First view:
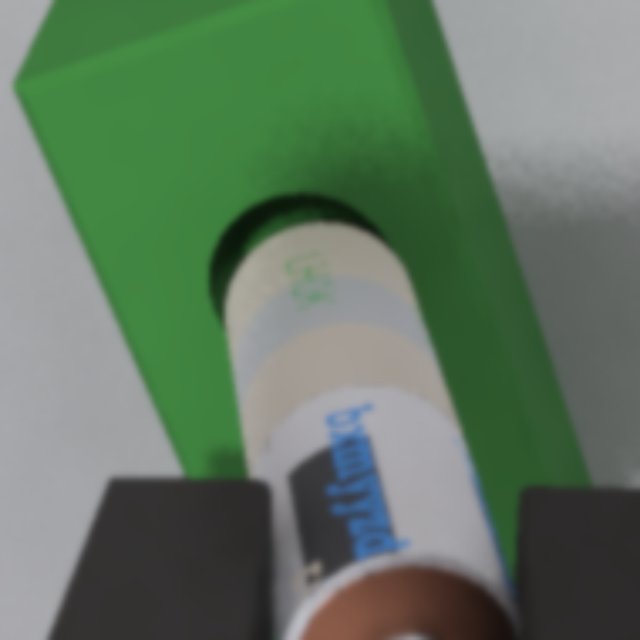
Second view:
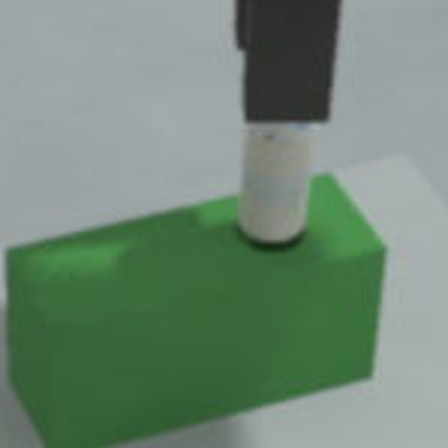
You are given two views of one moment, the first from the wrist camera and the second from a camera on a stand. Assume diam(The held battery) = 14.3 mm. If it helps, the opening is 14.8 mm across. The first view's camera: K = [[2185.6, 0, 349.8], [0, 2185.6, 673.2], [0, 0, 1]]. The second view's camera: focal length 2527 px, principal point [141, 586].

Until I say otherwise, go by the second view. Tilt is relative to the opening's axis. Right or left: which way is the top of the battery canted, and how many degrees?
Right, 1.7 degrees

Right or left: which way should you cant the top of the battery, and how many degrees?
Left, 1.7 degrees

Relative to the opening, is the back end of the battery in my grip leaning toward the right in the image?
Yes

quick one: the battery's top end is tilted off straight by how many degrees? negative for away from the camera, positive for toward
+7.9°

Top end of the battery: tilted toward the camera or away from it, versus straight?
Toward

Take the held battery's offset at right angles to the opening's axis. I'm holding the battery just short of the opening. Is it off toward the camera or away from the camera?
It's off toward the camera.

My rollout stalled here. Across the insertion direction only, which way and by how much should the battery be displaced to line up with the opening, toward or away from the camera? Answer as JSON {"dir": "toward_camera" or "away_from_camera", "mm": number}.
{"dir": "away_from_camera", "mm": 1.5}

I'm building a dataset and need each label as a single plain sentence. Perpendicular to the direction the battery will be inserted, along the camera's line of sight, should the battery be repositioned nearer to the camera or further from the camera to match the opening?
It should be repositioned further from the camera.
